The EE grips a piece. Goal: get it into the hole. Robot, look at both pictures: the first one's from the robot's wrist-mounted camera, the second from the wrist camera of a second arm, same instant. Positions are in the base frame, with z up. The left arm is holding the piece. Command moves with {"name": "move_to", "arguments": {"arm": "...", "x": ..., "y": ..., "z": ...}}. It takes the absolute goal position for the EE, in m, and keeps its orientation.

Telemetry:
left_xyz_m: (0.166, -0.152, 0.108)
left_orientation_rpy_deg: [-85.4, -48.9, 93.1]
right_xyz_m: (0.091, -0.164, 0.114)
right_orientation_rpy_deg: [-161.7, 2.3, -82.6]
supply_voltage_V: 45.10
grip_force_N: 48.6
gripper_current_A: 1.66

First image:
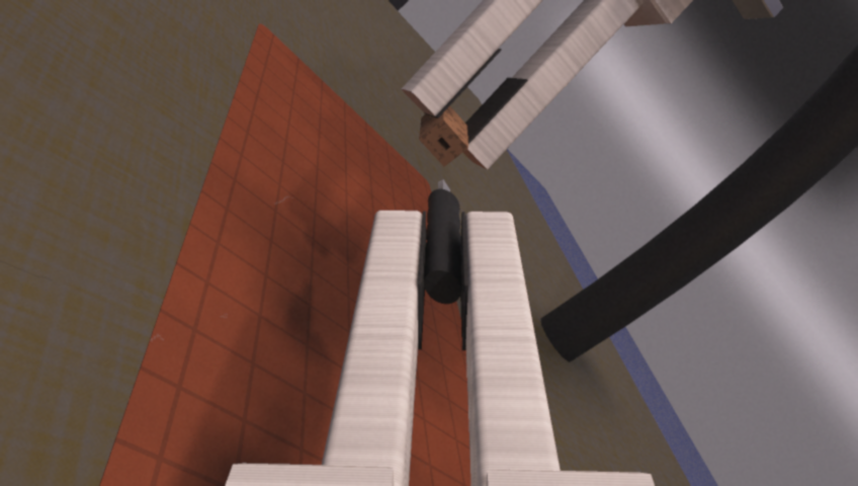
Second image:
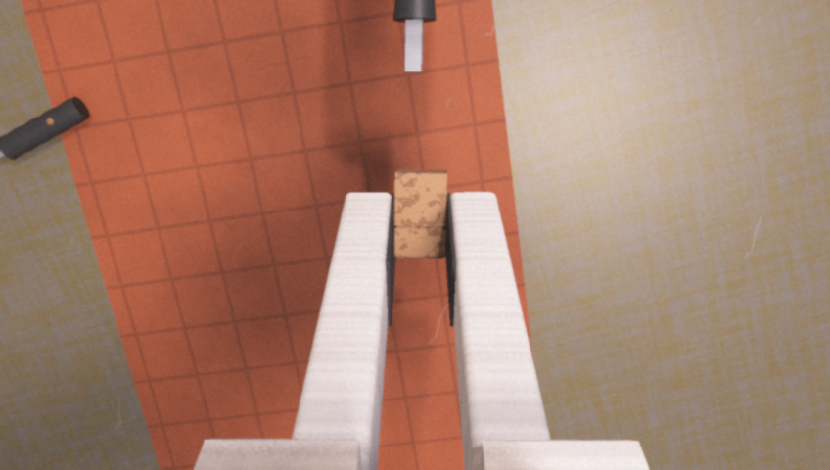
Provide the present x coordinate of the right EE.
0.091 m
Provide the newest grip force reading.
48.6 N
